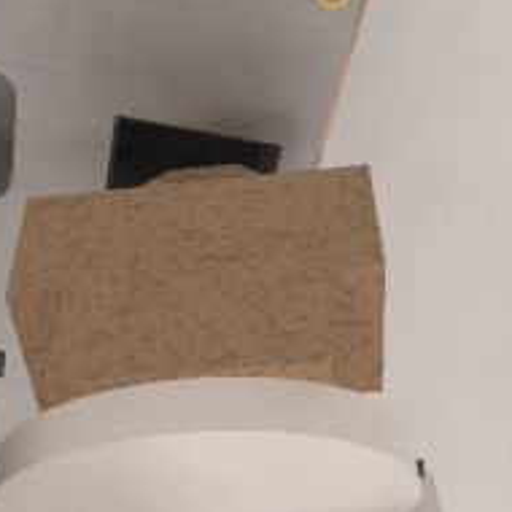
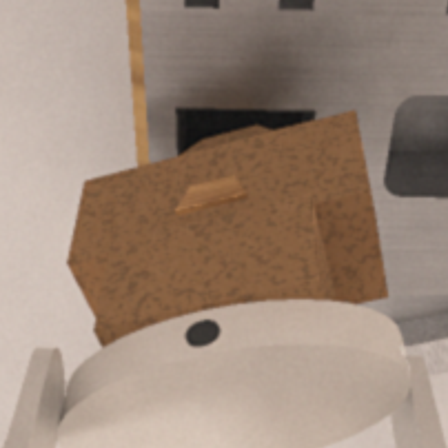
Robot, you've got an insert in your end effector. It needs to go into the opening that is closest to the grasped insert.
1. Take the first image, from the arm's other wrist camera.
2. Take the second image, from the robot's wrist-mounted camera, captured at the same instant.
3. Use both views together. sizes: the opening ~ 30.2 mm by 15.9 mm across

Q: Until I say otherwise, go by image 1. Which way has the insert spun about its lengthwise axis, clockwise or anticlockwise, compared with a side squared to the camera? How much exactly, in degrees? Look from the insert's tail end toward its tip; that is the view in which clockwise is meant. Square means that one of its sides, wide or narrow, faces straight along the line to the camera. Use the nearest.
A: 7° anticlockwise
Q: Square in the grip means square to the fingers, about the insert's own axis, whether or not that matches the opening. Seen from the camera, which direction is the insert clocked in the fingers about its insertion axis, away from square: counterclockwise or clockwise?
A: counterclockwise
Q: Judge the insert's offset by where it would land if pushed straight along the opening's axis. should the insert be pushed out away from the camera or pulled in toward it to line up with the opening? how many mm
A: pulled in toward the camera, 1 mm
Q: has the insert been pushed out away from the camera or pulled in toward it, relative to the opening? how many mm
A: pushed out away from the camera, 1 mm
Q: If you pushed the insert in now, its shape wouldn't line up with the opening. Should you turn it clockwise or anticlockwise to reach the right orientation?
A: Turn it clockwise.
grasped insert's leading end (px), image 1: [204, 182]
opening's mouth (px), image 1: [191, 173]
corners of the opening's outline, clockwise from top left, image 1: [119, 120], [277, 149], [258, 223], [109, 196]
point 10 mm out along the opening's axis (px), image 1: [190, 199]
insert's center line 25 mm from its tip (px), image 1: [203, 251]
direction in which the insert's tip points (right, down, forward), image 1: [0.01, -0.71, 0.71]
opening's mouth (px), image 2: [244, 144]
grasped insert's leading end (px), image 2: [233, 144]
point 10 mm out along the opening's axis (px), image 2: [244, 166]
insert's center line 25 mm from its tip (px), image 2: [231, 202]
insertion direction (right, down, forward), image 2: [0.01, -0.71, 0.71]
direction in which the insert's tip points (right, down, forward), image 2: [0.01, -0.71, 0.71]
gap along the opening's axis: 1 mm
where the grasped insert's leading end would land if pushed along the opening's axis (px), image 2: [233, 142]
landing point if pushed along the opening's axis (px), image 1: [204, 179]
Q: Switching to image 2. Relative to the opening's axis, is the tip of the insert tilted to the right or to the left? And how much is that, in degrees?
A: 0°
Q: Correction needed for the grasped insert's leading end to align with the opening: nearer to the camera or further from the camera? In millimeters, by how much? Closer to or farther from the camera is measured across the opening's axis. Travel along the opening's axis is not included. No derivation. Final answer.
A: 1 mm further
